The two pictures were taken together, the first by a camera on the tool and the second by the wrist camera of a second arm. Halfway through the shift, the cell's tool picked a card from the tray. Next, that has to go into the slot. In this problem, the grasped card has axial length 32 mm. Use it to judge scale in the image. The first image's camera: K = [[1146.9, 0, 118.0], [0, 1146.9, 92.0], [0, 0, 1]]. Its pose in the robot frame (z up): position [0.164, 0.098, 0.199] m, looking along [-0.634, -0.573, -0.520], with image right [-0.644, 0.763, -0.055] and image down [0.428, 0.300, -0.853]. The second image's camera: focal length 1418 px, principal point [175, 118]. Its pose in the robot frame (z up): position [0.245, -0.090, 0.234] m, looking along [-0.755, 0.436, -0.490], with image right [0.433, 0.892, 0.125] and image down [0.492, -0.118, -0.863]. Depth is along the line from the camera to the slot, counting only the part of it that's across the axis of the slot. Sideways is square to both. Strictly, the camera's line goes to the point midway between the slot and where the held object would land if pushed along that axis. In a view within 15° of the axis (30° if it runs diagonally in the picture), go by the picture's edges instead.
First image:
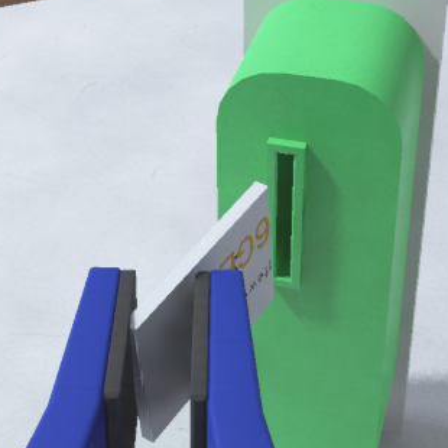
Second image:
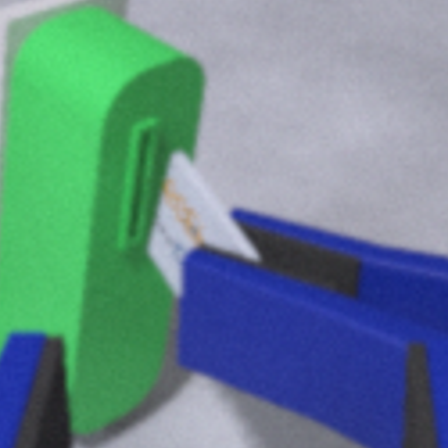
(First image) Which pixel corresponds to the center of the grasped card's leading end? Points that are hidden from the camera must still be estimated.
[265, 241]
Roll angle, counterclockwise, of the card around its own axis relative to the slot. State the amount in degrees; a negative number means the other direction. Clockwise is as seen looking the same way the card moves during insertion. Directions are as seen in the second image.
0.0
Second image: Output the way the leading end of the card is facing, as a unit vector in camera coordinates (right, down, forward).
[-0.44, -0.59, 0.68]
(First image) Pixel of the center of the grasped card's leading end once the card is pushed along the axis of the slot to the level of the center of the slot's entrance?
[276, 213]
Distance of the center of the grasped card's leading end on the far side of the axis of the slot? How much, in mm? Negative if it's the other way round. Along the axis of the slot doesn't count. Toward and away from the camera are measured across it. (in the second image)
-1
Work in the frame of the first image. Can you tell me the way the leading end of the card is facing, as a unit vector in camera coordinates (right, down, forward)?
[0.61, -0.54, 0.58]
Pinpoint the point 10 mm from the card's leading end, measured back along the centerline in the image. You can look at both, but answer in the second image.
[188, 236]
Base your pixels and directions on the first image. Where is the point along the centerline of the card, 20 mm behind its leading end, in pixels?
[189, 328]
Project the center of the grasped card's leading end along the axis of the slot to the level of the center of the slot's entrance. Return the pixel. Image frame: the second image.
[137, 184]
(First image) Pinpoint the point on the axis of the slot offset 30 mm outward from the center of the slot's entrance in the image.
[233, 350]
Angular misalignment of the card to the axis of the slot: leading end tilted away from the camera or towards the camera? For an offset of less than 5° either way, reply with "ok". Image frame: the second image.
away
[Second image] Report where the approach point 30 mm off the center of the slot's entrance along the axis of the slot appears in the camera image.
[257, 261]
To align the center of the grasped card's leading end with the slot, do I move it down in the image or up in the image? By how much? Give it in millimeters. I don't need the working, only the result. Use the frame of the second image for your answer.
0 mm
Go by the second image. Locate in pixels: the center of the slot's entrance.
[141, 187]
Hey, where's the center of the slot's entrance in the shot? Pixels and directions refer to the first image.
[283, 219]
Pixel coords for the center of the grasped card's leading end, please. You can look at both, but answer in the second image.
[164, 202]
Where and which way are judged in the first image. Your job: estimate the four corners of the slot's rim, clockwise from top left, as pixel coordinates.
[277, 153], [293, 156], [289, 280], [274, 277]
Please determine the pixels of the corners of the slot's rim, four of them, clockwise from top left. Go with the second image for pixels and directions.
[143, 134], [153, 131], [138, 237], [129, 241]
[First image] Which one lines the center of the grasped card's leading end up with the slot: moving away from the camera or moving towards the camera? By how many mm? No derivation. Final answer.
1 mm away
